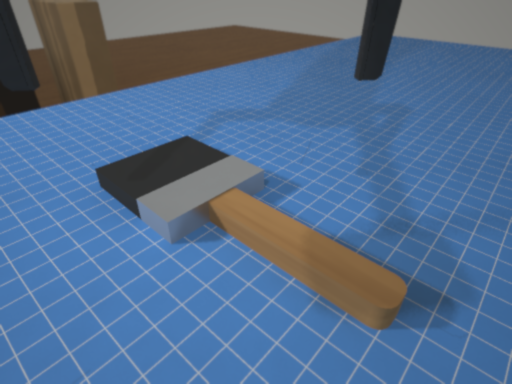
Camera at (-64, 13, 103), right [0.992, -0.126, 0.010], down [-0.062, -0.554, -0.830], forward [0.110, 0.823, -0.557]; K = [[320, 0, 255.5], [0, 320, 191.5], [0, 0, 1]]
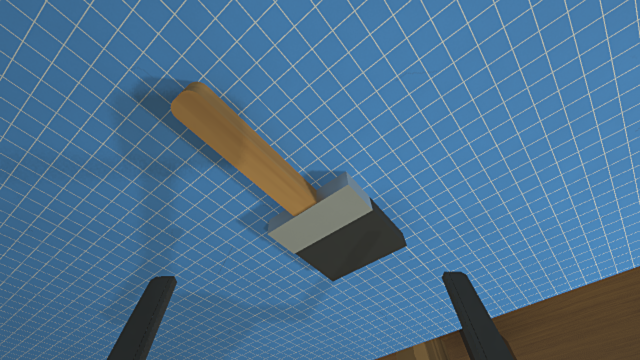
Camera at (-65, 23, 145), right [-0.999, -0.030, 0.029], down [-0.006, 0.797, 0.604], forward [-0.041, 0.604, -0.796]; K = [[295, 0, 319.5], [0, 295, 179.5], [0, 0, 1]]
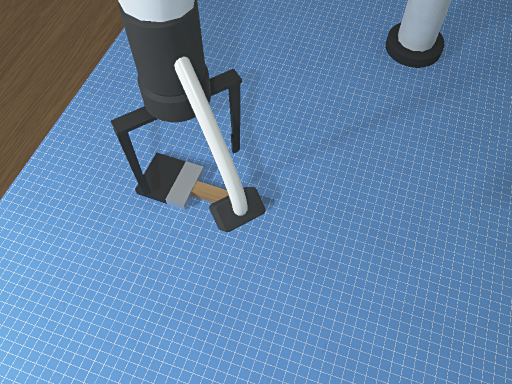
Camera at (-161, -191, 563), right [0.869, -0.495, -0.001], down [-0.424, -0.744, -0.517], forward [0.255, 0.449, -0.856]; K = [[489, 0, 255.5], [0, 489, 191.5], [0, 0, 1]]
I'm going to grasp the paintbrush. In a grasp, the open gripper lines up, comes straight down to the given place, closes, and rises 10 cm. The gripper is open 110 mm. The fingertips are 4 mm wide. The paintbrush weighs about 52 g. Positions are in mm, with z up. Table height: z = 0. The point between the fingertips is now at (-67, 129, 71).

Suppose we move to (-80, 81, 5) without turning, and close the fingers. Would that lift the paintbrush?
No.

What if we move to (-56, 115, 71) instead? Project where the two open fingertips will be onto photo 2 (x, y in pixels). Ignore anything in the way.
(138, 257) and (425, 253)

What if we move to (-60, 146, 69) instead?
(173, 295) and (415, 290)

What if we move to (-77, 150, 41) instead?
(227, 252) and (430, 249)
